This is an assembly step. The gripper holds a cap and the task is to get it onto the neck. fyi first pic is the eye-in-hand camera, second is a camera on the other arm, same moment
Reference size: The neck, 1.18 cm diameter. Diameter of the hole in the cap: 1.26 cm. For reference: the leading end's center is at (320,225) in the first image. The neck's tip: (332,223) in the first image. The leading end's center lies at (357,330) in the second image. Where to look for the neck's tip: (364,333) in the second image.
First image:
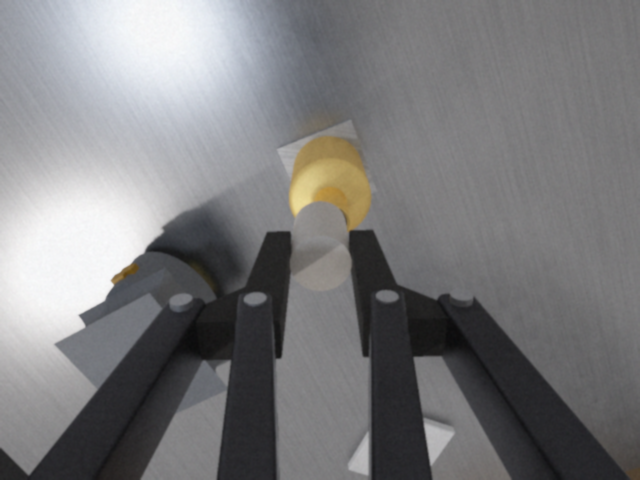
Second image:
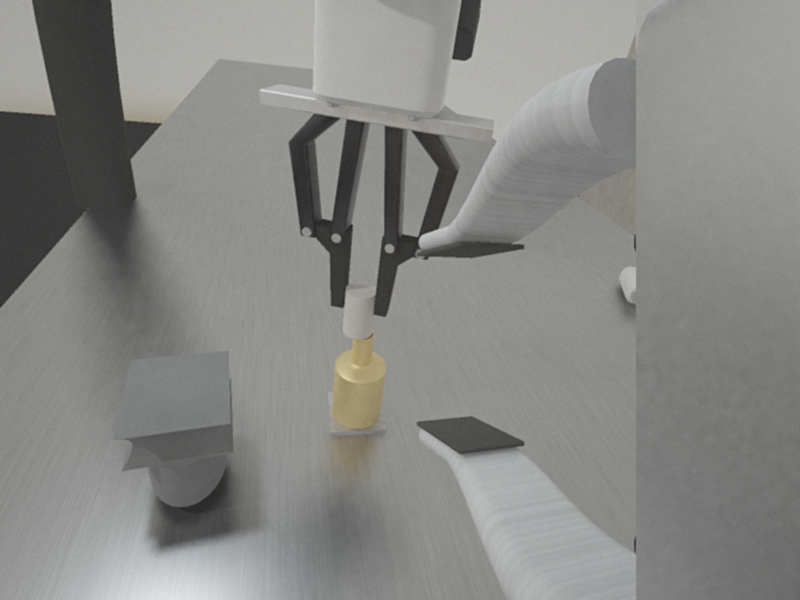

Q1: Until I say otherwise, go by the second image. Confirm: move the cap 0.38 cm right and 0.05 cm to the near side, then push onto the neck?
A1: Yes. It's already straight, so go ahead.
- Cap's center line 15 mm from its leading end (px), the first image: (320,245)
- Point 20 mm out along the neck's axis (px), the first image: (334,250)
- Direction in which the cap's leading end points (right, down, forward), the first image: [-0.01, -0.41, 0.91]
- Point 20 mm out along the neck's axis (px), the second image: (367,303)
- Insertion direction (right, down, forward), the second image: [-0.12, 0.84, 0.53]
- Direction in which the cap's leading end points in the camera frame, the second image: [-0.12, 0.84, 0.53]
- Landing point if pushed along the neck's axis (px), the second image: (357,332)
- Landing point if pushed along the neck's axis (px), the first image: (320,224)
